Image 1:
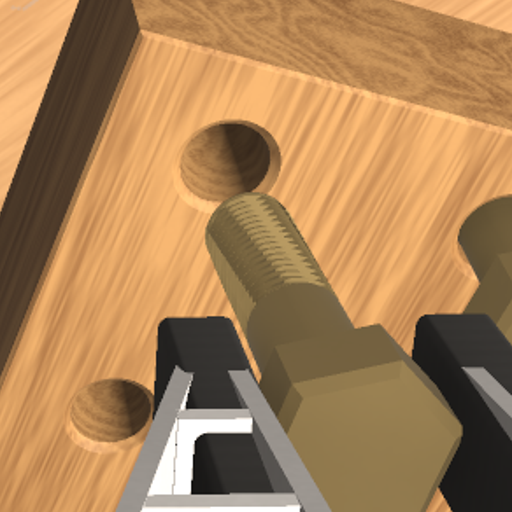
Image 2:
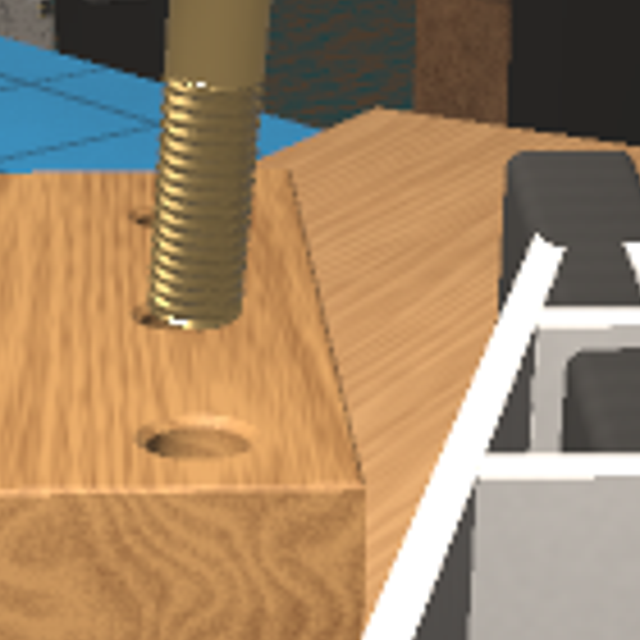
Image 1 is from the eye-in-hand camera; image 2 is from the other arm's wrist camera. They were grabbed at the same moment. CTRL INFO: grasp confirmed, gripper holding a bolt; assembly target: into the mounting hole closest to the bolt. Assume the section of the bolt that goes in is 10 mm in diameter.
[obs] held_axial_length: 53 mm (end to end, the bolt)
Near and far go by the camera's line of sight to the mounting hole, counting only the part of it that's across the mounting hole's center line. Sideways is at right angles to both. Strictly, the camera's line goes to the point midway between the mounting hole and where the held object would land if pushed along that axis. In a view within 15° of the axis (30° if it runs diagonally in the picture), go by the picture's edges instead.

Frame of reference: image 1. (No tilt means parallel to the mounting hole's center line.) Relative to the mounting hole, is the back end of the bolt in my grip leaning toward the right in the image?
Yes
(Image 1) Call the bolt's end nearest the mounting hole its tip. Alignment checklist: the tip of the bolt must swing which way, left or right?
right
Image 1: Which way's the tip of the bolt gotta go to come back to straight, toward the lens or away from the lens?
Toward
